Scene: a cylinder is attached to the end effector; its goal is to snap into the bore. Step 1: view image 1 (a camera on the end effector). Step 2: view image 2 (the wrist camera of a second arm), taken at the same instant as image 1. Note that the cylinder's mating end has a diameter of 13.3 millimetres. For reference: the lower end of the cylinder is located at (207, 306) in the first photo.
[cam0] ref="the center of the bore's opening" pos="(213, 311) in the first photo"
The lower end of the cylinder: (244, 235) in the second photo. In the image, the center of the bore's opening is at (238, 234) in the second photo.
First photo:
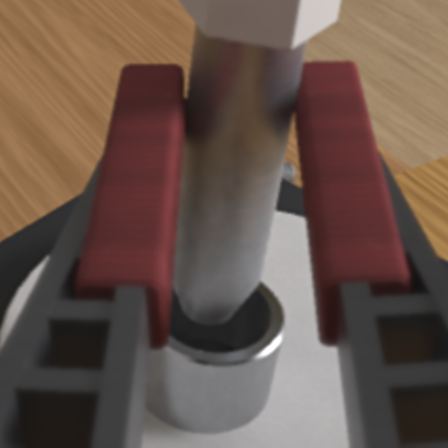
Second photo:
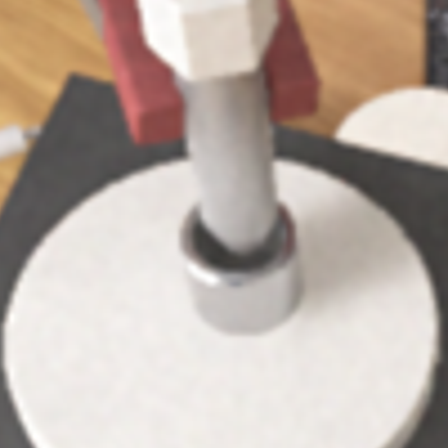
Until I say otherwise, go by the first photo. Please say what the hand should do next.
It's lined up and straight, so slide it straight in.
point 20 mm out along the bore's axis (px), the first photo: (231, 203)
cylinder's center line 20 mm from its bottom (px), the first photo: (225, 199)
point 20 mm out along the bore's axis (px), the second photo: (226, 157)
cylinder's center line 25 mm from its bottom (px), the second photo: (229, 137)
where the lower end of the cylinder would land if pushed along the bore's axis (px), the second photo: (244, 236)
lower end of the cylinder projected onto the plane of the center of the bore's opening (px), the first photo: (207, 307)
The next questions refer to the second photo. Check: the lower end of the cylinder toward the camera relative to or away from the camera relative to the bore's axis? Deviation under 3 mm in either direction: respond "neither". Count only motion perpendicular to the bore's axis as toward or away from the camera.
neither
